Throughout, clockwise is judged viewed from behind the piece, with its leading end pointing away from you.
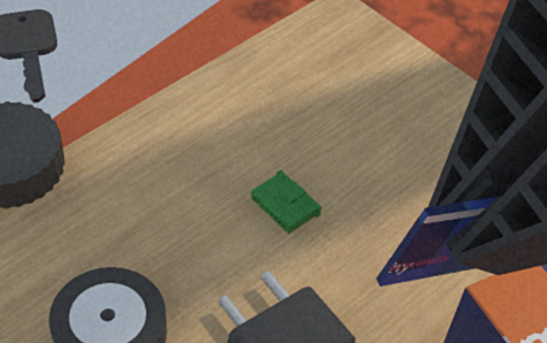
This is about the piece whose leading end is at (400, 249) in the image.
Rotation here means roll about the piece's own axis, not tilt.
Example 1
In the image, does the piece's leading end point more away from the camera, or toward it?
Toward

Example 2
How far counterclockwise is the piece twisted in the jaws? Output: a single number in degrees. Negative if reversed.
4.2

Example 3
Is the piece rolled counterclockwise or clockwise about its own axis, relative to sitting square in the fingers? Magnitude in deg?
4.2 degrees counterclockwise
